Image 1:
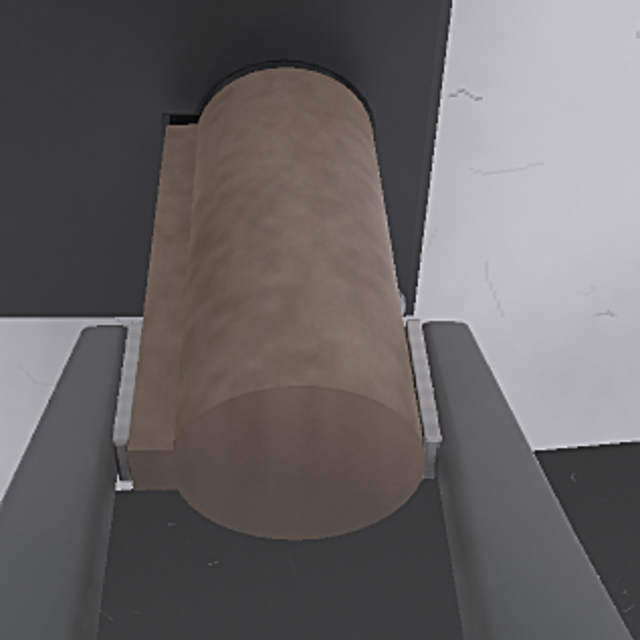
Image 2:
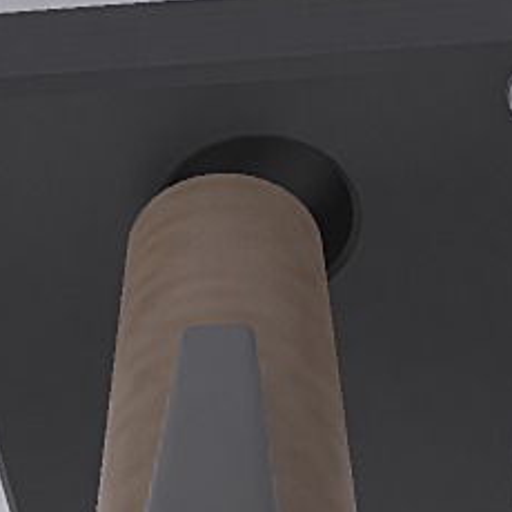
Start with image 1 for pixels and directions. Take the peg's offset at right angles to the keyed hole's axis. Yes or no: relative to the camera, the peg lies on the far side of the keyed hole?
No
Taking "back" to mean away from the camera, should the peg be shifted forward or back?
back
